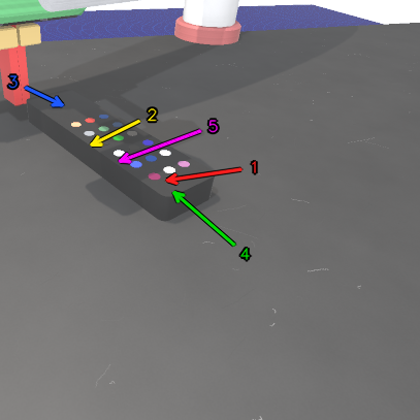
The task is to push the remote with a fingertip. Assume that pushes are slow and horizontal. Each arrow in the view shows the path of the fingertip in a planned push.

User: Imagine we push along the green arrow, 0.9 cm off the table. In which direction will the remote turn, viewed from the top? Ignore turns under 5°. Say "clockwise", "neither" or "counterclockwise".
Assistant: neither
